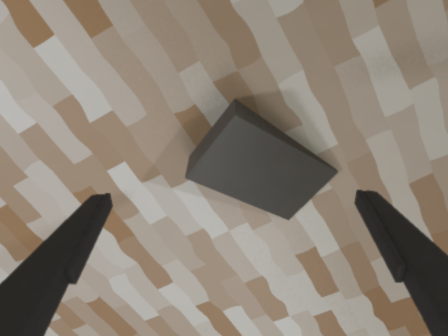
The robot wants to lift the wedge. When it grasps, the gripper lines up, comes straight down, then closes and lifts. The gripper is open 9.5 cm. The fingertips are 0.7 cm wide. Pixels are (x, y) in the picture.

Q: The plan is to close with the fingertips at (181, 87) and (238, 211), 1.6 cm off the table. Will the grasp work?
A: No
